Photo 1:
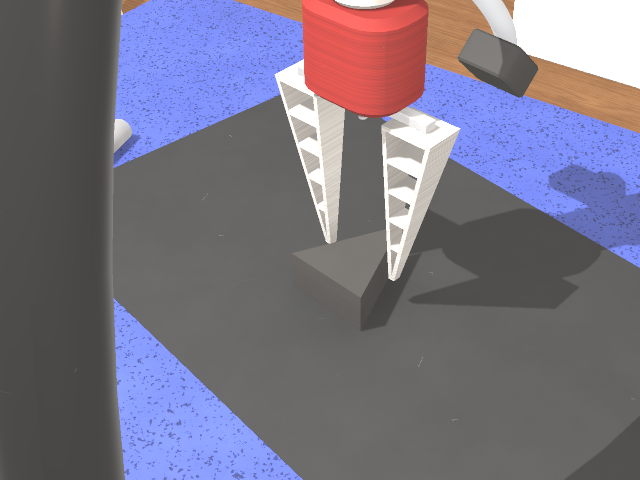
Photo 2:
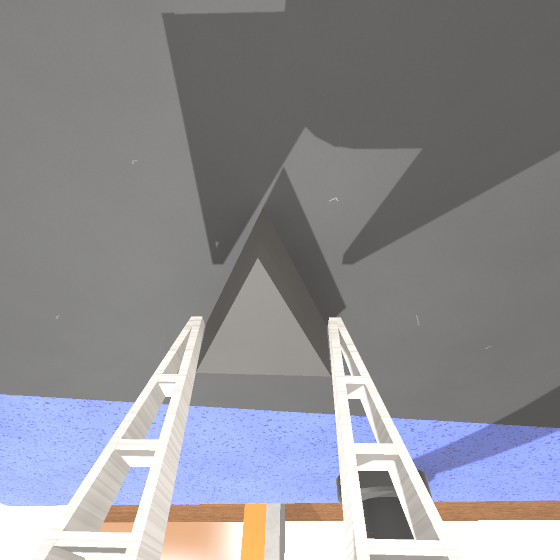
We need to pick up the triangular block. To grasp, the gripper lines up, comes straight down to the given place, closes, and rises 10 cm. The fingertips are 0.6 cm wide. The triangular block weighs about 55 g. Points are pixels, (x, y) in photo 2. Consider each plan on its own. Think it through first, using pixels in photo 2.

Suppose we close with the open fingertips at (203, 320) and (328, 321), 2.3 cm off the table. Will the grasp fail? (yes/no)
Way in: clear.
The fingers overlap it by 0.5 cm from their tips.
Width at the pads: 3.5 cm
Once gripped, the pads press on it about 25° from head-on.
Weight: about 55 g
Center of mass: (263, 317), 0.8 cm horizontally from the middle of where it's gripped
The pads can hold that.
Answer: no

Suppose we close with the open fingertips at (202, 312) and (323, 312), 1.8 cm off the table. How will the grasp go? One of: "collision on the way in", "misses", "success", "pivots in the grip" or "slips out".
Way in: clear.
The fingers overlap it by 1.1 cm from their tips.
Width at the pads: 3.7 cm
Once gripped, the pads press on it about 25° from head-on.
Weight: about 55 g
Center of mass: (263, 317), 0.7 cm horizontally from the middle of where it's gripped
The pads can hold that.
Answer: success

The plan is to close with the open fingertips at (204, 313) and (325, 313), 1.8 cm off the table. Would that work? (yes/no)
Way in: clear.
The fingers overlap it by 1.1 cm from their tips.
Width at the pads: 3.7 cm
Once gripped, the pads press on it about 25° from head-on.
Weight: about 55 g
Center of mass: (263, 317), 0.7 cm horizontally from the middle of where it's gripped
The pads can hold that.
Answer: yes

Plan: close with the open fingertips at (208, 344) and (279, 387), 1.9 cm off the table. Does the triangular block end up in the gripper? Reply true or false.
Way in: a finger hits the triangular block at (203, 357).
Answer: false

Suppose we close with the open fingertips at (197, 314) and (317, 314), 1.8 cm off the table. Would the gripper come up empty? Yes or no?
Way in: clear.
The fingers overlap it by 1.0 cm from their tips.
Width at the pads: 3.7 cm
Once gripped, the pads press on it about 25° from head-on.
Weight: about 55 g
Center of mass: (263, 317), 0.7 cm horizontally from the middle of where it's gripped
The pads can hold that.
Answer: No
